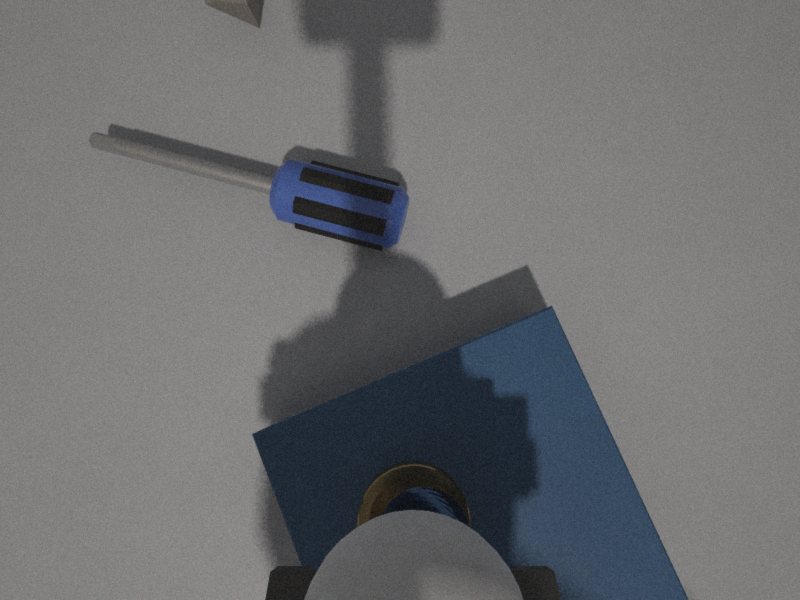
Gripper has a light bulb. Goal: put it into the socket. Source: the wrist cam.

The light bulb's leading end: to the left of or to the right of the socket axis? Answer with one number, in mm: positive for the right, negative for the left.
+2.7
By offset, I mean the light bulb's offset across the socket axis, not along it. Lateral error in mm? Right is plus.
2.7 mm
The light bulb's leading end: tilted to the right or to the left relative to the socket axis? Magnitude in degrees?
Right, 5 degrees
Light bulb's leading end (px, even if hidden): (424, 531)
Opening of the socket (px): (414, 523)
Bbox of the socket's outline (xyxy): [368, 476, 459, 571]
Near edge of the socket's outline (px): (408, 476)
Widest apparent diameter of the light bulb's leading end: 87 px
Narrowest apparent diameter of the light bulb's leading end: 82 px
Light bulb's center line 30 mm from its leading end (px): (419, 578)
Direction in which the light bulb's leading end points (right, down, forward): [0.08, 0.10, 0.99]
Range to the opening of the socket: 16.6 cm
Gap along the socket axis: 7.4 mm
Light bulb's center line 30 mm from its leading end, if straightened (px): (430, 574)
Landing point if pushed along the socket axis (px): (423, 522)
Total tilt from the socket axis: 5 degrees
